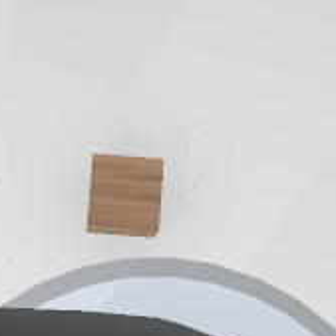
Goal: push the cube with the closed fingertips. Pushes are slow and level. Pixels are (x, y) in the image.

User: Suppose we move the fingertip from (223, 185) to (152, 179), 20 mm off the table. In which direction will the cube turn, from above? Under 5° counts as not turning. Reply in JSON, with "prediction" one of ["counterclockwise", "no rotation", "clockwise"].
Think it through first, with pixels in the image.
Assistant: In the image, it goes mostly left.
The center of mass is at (124, 196).
The push's line passes above the center of mass.
Pushing left, above the center of mass, turns it counterclockwise.
Answer: {"prediction": "counterclockwise"}
